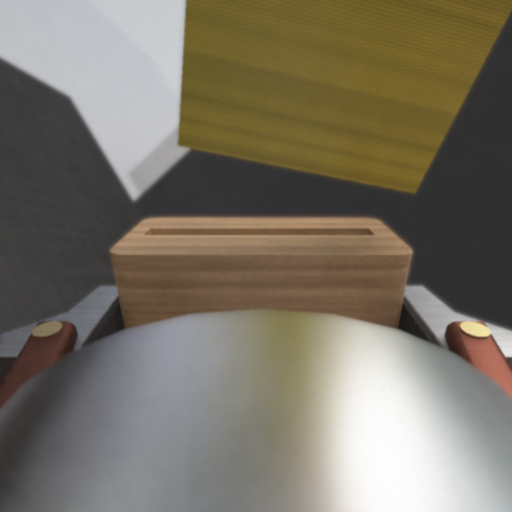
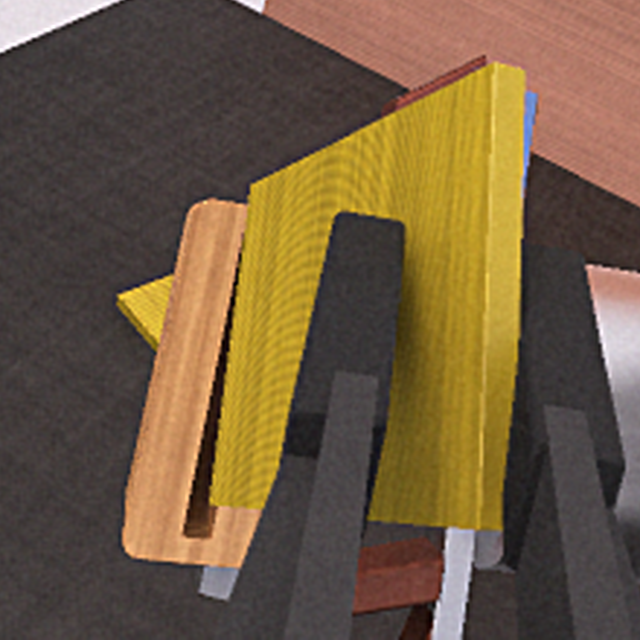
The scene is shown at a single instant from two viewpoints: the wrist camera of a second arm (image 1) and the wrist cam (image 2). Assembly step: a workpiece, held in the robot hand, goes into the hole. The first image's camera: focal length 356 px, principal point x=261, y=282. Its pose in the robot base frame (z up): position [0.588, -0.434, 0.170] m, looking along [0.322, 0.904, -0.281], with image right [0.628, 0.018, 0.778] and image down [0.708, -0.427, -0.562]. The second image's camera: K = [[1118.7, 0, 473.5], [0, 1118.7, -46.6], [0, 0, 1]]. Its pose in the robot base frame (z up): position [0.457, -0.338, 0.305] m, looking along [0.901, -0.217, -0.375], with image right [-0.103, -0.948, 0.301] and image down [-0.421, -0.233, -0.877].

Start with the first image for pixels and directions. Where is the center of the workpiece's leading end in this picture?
x=300, y=166
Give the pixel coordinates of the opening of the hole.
x=259, y=231
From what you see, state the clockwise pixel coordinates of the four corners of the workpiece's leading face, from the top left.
x=181, y=138, x=408, y=184, x=414, y=193, x=177, y=146
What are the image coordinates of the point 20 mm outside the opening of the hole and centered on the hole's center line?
x=259, y=134
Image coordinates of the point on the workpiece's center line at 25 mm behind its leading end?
x=342, y=20
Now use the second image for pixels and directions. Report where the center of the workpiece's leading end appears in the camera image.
x=243, y=337
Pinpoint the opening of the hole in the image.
x=228, y=381
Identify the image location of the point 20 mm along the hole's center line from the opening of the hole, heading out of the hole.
x=236, y=398
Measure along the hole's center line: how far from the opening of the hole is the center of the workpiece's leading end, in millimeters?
13.8 mm
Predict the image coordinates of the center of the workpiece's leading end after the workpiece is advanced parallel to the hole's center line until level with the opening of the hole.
x=237, y=329
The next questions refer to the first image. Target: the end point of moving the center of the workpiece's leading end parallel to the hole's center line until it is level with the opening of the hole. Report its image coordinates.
x=297, y=231
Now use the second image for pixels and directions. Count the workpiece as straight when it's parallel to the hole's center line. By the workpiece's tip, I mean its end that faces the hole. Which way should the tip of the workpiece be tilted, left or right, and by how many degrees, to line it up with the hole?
Right, 16 degrees
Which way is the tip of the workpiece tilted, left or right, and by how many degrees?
Left, 16 degrees
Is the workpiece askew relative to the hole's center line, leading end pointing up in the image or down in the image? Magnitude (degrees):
Down, 9 degrees
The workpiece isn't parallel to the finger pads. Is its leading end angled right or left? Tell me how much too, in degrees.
Left, 24 degrees
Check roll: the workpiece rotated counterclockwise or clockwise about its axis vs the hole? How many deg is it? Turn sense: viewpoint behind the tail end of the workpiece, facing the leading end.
Counterclockwise, 2 degrees
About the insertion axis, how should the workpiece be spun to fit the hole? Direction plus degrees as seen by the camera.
CW 2°
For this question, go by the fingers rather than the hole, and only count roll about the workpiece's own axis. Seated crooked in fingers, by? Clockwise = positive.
-6°
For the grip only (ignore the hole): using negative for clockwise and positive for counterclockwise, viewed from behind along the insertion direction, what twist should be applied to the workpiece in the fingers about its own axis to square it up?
-6°
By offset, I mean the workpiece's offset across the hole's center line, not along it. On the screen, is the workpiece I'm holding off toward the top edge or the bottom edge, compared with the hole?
top
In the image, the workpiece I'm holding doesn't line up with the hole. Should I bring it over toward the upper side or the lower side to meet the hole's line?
lower
